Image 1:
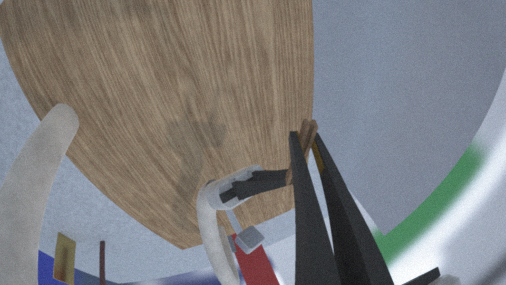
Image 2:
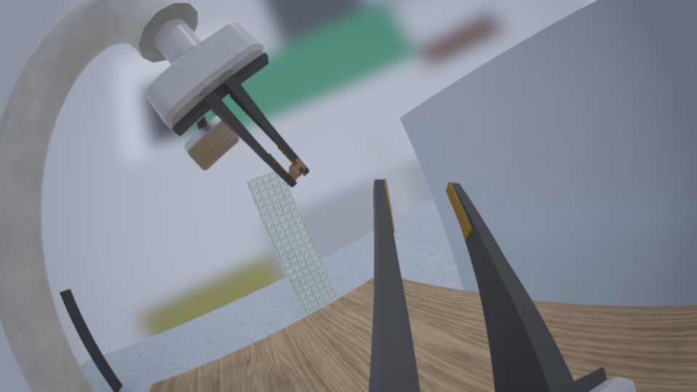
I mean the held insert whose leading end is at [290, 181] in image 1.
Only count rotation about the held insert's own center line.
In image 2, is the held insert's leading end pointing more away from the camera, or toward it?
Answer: toward
